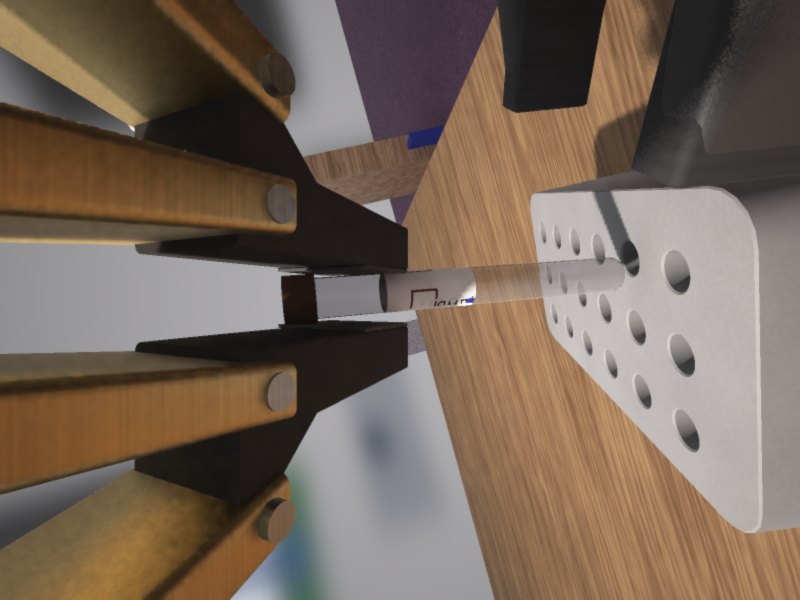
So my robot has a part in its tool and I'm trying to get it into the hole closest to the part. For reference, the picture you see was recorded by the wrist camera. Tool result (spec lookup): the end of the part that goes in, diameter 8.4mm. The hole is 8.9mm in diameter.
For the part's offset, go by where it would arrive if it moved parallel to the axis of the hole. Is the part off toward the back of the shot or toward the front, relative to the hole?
Toward the front

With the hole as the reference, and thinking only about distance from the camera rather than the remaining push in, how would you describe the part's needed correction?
Further from the camera

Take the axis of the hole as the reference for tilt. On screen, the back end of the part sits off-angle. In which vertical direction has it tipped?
Up

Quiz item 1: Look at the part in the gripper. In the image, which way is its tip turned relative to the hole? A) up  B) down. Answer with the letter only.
B

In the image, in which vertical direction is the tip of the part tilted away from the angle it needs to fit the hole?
Down

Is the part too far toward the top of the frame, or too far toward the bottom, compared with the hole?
Too far toward the bottom

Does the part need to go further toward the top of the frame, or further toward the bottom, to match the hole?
Further toward the top

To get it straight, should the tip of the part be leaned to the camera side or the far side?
Lean it 20° to the camera side.

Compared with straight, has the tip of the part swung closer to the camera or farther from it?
farther
